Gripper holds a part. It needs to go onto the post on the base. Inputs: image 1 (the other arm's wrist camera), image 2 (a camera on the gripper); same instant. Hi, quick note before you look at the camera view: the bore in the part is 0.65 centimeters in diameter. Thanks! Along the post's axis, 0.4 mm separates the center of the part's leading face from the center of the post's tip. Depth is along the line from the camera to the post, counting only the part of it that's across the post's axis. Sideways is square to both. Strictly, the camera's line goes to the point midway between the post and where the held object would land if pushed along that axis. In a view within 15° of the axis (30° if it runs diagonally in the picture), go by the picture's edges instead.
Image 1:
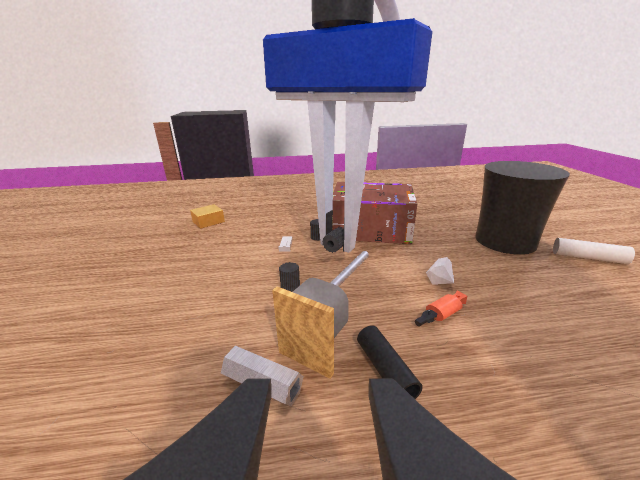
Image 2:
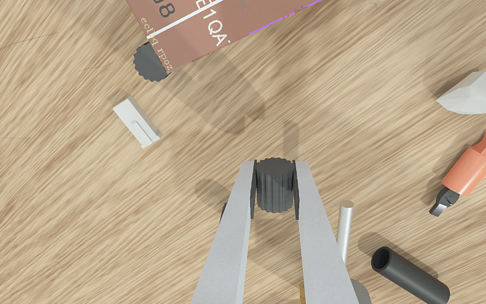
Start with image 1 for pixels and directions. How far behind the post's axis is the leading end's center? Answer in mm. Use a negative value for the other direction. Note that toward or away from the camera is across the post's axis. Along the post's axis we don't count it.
21

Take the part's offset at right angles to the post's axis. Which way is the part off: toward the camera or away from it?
Away from the camera, 21 mm.
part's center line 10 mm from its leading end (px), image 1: (336, 239)
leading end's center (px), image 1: (330, 243)

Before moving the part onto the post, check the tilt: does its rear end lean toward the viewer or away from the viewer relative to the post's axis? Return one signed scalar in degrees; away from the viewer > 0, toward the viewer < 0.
1.9
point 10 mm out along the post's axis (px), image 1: (370, 249)
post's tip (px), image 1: (365, 254)
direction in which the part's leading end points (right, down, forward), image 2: [0.05, 0.90, 0.42]
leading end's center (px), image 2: (275, 202)
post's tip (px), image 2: (347, 203)
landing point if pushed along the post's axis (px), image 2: (275, 203)
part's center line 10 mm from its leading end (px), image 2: (274, 184)
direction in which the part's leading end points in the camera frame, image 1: [-0.53, 0.36, -0.77]
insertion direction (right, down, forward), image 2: [0.04, 0.89, 0.45]
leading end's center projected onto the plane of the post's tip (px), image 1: (330, 244)
